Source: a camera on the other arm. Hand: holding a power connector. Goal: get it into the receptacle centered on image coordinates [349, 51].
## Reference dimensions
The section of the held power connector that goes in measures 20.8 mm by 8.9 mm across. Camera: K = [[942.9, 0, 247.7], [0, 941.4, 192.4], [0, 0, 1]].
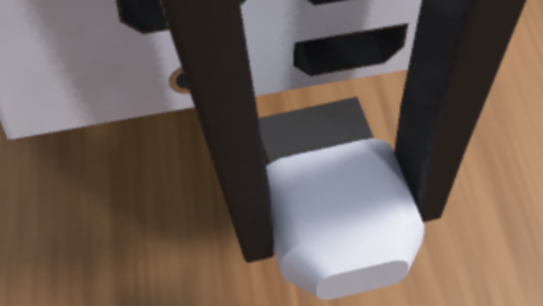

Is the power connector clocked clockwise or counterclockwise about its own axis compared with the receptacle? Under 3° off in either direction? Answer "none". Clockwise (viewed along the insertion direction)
none
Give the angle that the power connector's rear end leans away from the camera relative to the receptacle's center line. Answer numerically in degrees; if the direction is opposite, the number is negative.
-1
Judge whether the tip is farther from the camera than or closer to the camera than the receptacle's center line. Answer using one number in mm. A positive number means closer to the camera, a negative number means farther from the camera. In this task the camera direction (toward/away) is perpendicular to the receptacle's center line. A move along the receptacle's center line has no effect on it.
-7
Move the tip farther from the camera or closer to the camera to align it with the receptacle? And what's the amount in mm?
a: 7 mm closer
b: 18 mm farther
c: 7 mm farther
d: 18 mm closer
a
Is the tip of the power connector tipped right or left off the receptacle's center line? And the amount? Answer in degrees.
2° left
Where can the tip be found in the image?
[306, 120]
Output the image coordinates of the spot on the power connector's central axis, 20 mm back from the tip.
[334, 200]
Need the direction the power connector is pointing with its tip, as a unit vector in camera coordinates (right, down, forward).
[-0.23, -0.80, 0.56]
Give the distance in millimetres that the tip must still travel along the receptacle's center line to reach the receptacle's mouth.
8 mm
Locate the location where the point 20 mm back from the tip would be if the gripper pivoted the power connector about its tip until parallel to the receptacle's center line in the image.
[331, 201]
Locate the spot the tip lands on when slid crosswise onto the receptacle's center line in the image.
[360, 80]
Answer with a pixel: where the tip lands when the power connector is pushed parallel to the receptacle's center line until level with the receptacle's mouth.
[297, 91]
